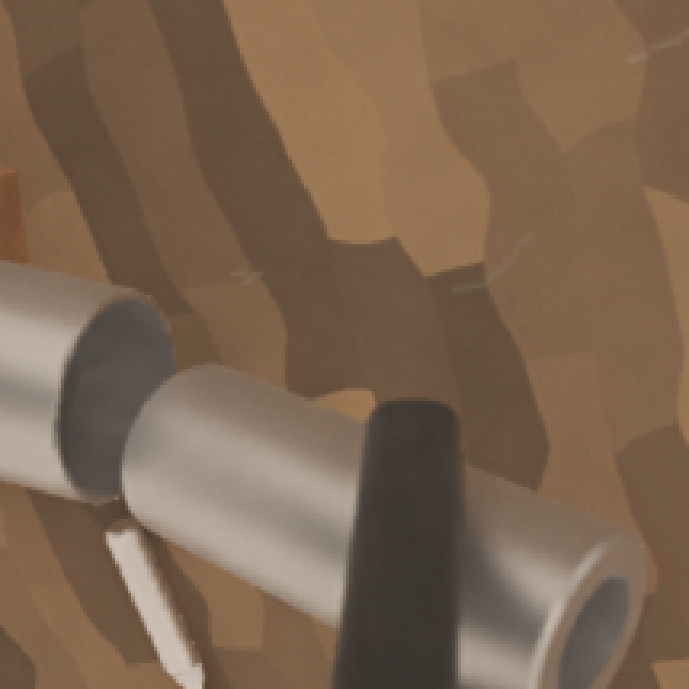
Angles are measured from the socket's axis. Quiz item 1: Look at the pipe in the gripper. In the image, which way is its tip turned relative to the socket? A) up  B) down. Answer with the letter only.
A
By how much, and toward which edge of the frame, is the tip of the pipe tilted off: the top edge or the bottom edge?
8° toward the top edge
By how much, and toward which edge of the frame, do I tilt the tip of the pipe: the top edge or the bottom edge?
8° toward the bottom edge
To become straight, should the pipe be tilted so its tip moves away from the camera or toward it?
It should be tilted so its tip moves toward the camera.
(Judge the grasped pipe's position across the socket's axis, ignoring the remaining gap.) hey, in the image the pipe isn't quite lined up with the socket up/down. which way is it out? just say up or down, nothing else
down
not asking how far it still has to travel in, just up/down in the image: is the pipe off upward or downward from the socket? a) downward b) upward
a
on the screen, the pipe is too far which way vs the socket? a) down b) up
a
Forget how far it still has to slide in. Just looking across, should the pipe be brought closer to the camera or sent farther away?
closer
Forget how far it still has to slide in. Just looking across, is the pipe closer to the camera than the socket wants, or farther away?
farther away
